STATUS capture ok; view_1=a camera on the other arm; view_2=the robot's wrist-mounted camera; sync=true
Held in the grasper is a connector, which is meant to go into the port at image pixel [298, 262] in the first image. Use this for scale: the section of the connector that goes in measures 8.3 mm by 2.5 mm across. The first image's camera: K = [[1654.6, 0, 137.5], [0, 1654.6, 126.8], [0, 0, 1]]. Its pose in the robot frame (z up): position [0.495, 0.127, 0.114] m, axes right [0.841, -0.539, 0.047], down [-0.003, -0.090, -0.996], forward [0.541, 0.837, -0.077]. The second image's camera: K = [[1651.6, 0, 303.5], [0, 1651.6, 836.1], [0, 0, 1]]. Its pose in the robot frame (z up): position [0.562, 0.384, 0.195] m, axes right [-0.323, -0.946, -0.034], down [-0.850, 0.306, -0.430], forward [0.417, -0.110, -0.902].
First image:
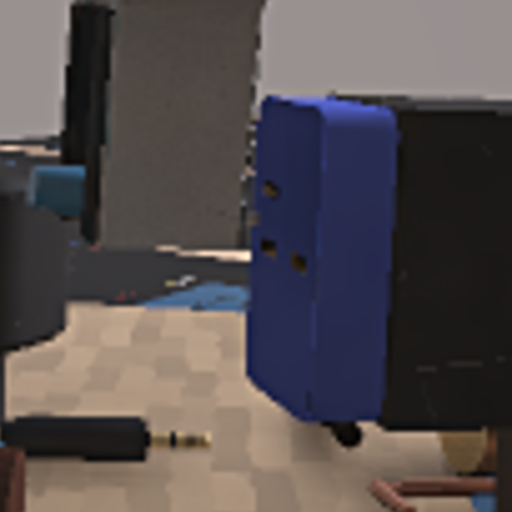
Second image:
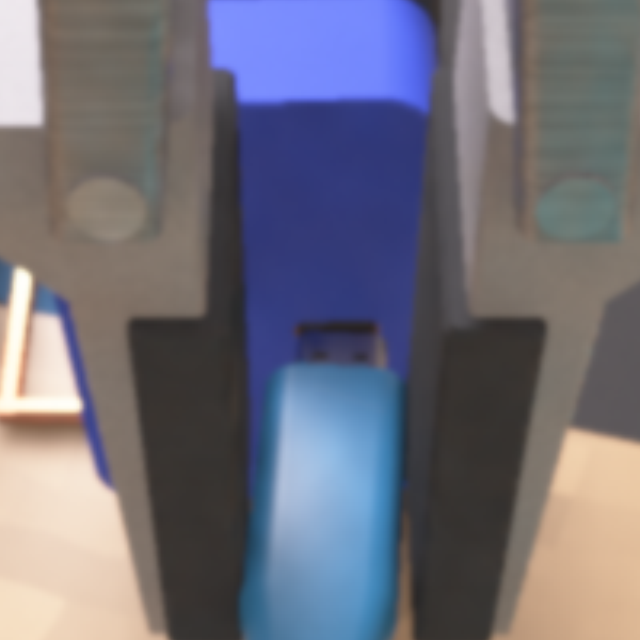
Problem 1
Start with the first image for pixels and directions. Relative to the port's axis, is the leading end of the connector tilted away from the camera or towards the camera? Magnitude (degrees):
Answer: 3° towards

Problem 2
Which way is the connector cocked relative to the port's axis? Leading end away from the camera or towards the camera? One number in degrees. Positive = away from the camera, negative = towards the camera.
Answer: -3

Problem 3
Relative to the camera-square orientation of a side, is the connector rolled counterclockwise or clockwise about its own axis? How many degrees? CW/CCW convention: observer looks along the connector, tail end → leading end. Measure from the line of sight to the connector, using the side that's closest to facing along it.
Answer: Can't tell exactly from this view: probably between 43° clockwise and 5° counterclockwise. I'd look again from closer, or from another side.

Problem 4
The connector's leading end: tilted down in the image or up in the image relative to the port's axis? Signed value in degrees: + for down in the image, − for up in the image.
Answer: 7

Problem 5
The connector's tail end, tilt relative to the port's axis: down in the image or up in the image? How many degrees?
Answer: 7° up

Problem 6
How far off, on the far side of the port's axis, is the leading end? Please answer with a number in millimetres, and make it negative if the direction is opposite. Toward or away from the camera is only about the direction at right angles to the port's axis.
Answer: -1.7

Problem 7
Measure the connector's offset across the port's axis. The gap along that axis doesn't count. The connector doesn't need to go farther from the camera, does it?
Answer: Yes, it does.

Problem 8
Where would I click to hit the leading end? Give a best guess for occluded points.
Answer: (254, 216)

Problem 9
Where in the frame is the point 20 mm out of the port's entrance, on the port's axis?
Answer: (186, 261)

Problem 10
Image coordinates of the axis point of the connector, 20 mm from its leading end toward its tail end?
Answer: (139, 200)

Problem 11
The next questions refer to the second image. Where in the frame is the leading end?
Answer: (342, 342)

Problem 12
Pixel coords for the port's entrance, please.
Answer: (336, 330)

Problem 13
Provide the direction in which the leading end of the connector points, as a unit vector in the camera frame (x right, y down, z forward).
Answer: [0.07, -0.85, 0.53]

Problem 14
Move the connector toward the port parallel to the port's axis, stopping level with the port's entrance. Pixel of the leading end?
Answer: (341, 270)

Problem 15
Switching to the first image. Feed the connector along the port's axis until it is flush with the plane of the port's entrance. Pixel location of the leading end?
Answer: (302, 217)

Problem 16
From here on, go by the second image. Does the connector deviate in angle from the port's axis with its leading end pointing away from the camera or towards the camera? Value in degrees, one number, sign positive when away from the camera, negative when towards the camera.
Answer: 6

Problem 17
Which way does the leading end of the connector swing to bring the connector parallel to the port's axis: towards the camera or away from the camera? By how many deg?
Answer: 6° towards
